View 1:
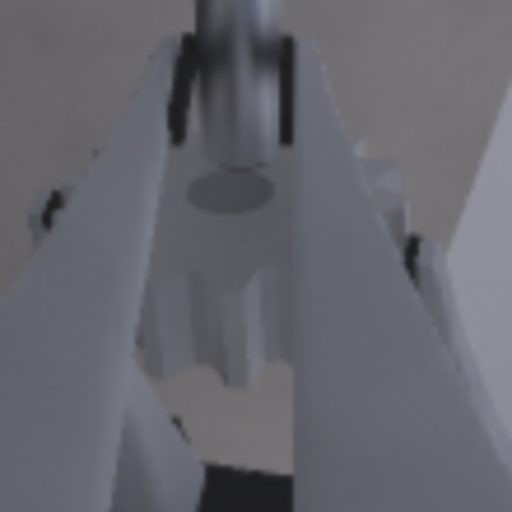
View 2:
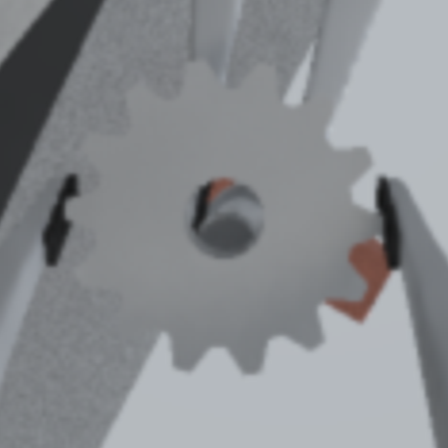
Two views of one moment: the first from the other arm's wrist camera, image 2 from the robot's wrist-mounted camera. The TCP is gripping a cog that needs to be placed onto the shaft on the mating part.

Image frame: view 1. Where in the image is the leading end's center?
(230, 191)

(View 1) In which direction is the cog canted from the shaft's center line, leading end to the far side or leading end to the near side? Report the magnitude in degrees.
Far side, 1°

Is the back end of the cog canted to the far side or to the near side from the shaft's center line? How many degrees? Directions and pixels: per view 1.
Near side, 1°

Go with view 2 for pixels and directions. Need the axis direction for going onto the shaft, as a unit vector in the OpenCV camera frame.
[-0.02, 0.13, 0.99]

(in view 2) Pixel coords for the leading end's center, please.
(225, 213)

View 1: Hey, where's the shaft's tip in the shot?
(240, 152)

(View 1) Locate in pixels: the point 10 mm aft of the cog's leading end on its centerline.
(234, 256)

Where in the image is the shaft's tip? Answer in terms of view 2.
(227, 245)

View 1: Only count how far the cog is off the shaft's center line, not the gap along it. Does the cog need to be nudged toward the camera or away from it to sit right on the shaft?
Away from it

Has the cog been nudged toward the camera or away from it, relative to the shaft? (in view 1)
Toward it

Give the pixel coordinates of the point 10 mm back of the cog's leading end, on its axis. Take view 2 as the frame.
(224, 217)

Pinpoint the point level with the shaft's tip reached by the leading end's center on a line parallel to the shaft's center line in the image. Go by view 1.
(229, 172)

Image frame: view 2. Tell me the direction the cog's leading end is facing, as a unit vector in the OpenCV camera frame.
[-0.06, 0.14, 0.99]

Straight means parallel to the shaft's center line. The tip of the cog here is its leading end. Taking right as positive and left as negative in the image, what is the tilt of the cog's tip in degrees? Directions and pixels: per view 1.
-2°

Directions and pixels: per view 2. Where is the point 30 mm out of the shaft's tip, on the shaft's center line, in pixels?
(215, 266)

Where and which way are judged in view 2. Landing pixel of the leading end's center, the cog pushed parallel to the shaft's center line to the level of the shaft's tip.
(226, 212)
